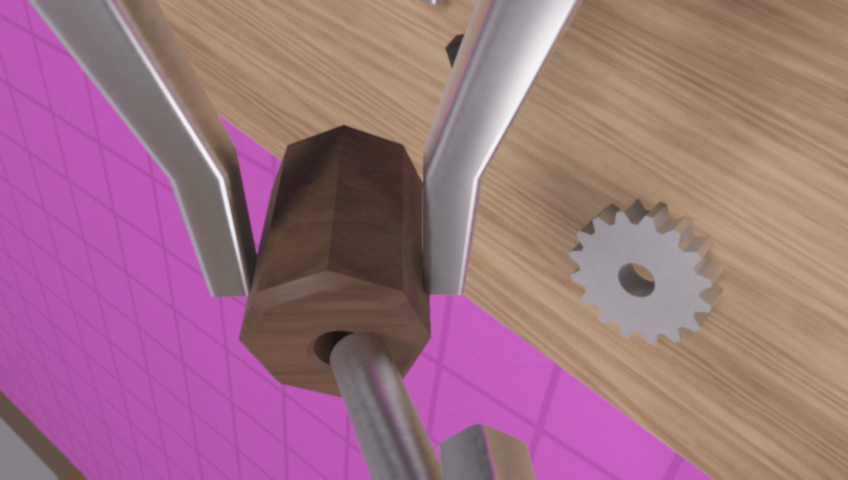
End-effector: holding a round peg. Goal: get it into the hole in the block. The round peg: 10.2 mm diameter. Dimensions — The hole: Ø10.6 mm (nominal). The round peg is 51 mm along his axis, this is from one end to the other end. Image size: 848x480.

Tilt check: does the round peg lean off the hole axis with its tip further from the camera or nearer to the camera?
Further
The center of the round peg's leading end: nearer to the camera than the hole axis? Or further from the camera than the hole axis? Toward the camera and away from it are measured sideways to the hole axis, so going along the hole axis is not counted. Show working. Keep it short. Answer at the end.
Tip at (357, 353), hole at (342, 353)
Gap along the axis ≈ 1.8 mm
Pushed straight in, it lands at (358, 345)
Its miss has a component of 9.5 px nearer to the camera
Scale that way ≈ 3.56 px/mm
Offset = 9.5 / 3.56 = 2.7 mm
=> Nearer
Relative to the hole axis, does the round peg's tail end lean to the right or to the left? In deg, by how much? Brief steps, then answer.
Tip at (357, 353)
20 mm back along its center line: (391, 435)
If it were straight, that would be at (351, 455)
The difference has a component of 37.7 px to the right
At about 6.53 px/mm, that's 37.7 / 6.53 = 5.8 mm
Its tail end leans asin(5.8 / 20) = 17° that way, so its tip points to the left
=> Right, 17°
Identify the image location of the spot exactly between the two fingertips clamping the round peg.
(424, 477)
